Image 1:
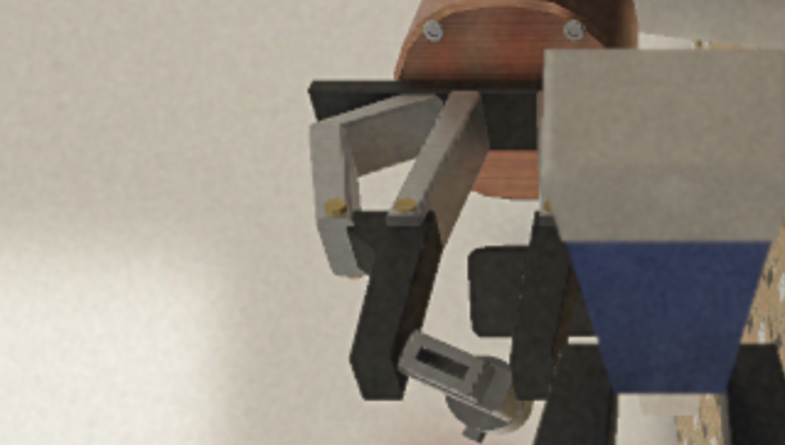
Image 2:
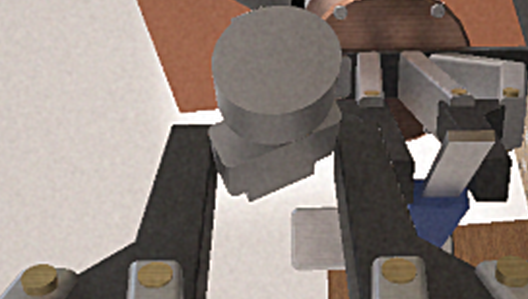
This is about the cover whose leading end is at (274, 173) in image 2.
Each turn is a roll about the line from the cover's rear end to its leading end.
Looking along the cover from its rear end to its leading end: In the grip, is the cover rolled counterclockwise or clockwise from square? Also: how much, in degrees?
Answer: 24° counterclockwise
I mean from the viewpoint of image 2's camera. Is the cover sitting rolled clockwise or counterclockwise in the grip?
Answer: counterclockwise
